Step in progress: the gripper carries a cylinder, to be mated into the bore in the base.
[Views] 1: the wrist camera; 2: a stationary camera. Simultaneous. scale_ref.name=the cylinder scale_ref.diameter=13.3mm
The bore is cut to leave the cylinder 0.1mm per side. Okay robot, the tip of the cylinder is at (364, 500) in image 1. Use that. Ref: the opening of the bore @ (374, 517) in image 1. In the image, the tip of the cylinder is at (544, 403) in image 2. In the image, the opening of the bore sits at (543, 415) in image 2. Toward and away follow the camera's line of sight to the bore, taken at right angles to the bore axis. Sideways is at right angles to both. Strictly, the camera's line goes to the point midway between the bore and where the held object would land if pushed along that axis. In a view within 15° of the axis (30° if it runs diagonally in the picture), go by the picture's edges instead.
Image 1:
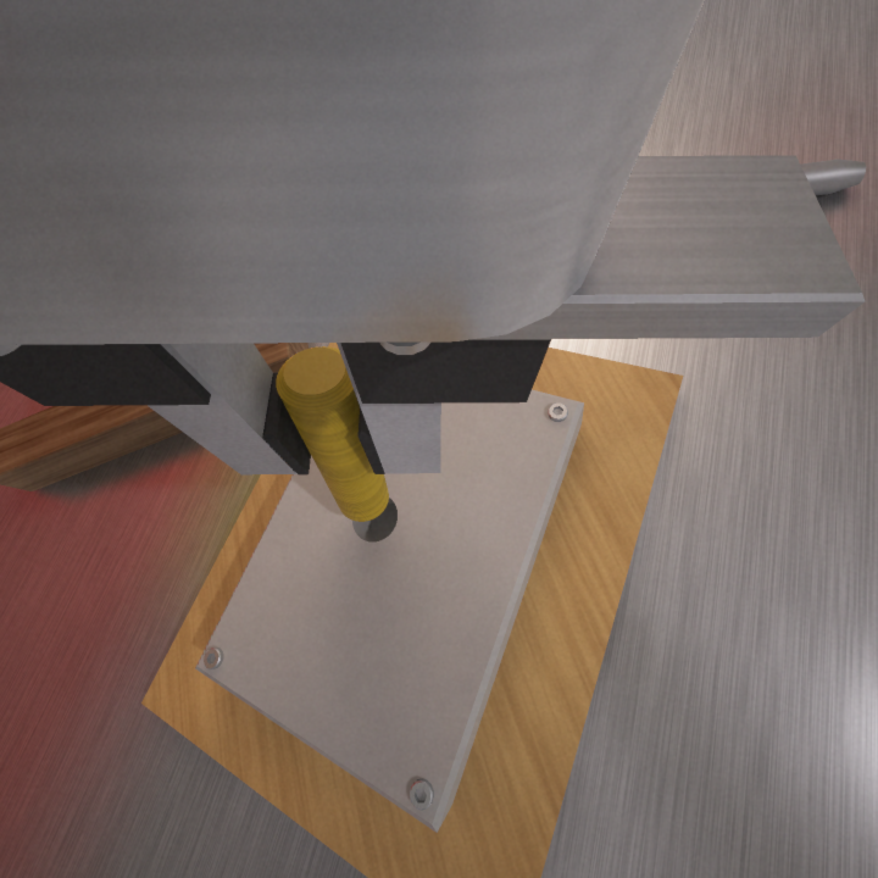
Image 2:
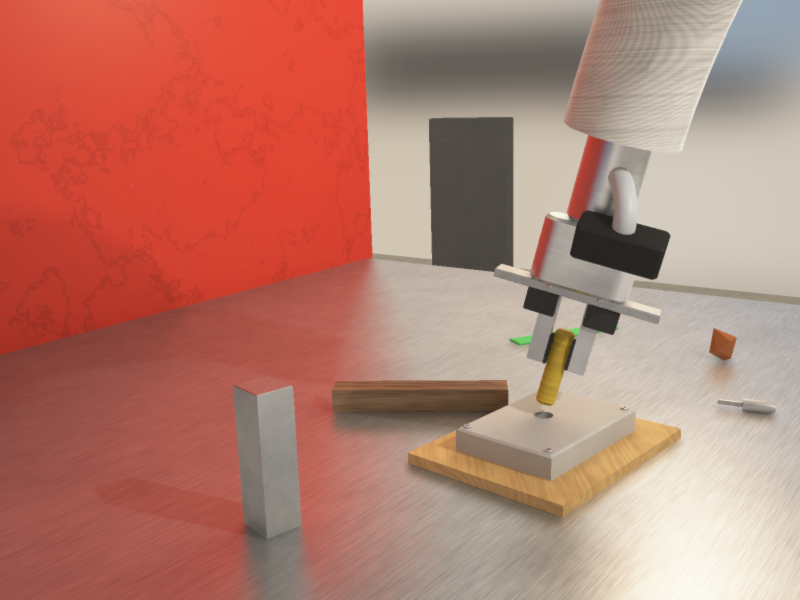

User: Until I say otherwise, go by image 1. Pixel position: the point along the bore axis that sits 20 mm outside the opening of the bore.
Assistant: (342, 501)
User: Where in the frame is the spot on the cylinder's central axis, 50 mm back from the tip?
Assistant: (319, 381)
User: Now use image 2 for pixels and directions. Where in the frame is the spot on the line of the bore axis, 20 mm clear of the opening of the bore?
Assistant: (543, 387)
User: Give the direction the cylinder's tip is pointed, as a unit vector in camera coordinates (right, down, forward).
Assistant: [-0.25, 0.96, 0.15]
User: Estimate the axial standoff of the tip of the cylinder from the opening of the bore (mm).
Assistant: 8 mm
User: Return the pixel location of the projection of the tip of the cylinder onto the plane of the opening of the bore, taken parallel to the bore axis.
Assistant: (544, 413)
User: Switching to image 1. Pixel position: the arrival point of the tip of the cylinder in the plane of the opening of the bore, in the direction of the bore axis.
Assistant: (375, 506)
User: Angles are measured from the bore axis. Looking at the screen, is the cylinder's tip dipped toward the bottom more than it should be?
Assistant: Yes
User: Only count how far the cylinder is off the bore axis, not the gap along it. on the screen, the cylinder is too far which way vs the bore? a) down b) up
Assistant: b
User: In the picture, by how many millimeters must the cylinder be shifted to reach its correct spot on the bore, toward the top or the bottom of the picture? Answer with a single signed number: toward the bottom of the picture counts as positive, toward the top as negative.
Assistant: +3 mm
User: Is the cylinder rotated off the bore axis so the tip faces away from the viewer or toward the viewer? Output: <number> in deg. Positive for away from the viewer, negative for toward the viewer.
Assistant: 8
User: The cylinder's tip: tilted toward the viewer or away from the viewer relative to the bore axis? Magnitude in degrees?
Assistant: Away, 8 degrees
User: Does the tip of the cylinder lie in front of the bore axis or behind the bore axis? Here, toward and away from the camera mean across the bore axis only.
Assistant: Behind
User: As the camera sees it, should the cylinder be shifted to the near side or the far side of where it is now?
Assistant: the near side
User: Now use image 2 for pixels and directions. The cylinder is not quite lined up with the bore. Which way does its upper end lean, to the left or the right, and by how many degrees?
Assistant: To the right, 16°
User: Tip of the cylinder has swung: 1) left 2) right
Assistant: 1
